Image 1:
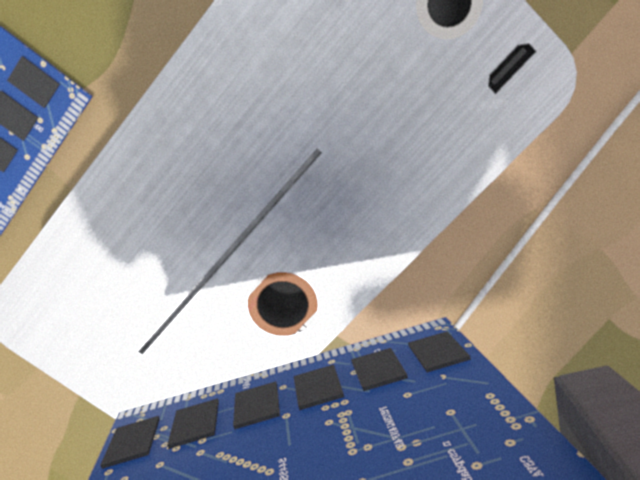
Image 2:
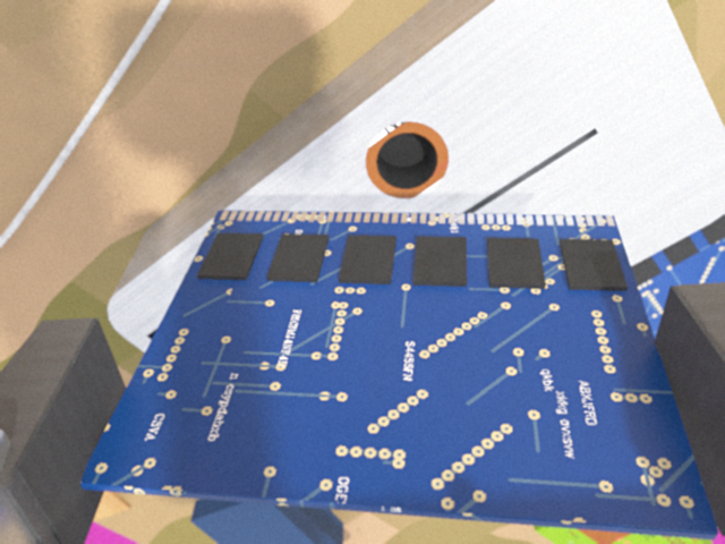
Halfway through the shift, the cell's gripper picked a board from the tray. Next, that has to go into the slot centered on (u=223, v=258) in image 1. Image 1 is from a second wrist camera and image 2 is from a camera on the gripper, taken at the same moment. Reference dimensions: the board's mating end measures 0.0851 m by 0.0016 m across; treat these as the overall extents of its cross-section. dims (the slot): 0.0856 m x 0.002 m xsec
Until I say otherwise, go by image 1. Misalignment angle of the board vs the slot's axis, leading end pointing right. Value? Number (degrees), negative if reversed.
-5
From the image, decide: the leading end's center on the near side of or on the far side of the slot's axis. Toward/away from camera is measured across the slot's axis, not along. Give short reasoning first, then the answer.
Image 1: leading end at (285, 365), slot at (223, 258)
Image 2: leading end at (407, 215), slot at (454, 221)
Let g be the gap along the axis, d the offset away from image 1's camera, and s the offset to the right in image 1
s ≈ 23.3 mm
In image 1 it looks 18.6 mm out along the axis: 0.39 g + 0.91 d - 0.17 s = 18.6
In image 2 it looks -4.0 mm out along the axis: 0.53 g - 0.63 d - 0.58 s = -4.0
Solving: g = 31.4 mm, d = 11.3 mm
=> Far side
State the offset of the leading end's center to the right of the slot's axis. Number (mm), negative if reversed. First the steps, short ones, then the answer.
Leading end at (285, 365), slot at (223, 258)
Gap along the axis ≈ 31.5 mm
Pushed straight in, it lands at (291, 309)
Its miss has a component of 77.5 px right
Scale that way ≈ 3.33 px/mm
Offset = 77.5 / 3.33 = 23.3 mm
=> 23.3
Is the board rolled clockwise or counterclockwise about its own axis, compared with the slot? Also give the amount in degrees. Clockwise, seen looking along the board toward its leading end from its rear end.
Clockwise, 34°
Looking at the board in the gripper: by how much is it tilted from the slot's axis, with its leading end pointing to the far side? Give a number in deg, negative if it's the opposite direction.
8
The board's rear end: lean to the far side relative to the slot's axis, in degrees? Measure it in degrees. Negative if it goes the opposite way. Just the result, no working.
-8
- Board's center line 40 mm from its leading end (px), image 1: (299, 463)
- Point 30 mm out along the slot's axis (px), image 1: (204, 302)
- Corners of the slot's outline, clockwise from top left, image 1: (313, 152), (318, 157), (145, 352), (140, 348)
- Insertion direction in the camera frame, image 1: [-0.01, -0.34, 0.94]
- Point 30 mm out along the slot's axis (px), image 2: (471, 285)
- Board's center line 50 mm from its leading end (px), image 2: (387, 399)
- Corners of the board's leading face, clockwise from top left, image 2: (227, 209), (603, 214), (602, 220), (228, 215)
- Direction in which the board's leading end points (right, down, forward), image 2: [0.12, -0.65, 0.75]
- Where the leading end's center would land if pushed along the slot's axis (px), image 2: (399, 154)
